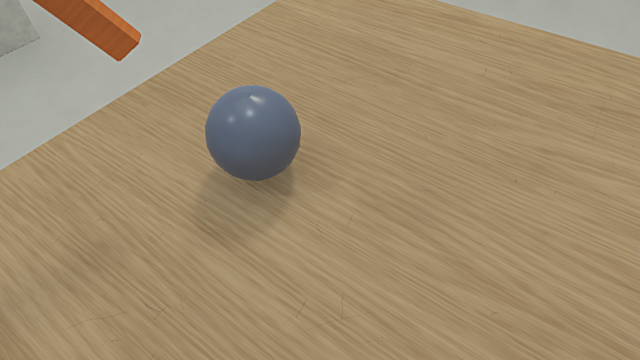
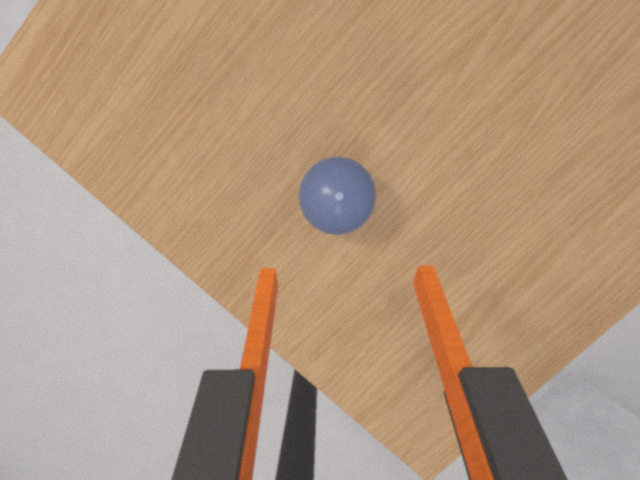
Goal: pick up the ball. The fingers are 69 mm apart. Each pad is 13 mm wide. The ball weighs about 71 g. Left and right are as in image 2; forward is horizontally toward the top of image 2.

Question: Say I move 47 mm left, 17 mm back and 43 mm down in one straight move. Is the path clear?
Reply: Yes

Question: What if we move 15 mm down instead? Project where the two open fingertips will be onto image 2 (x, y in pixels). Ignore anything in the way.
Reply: (281, 268) and (406, 266)

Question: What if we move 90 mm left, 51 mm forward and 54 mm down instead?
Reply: (155, 179) and (257, 176)
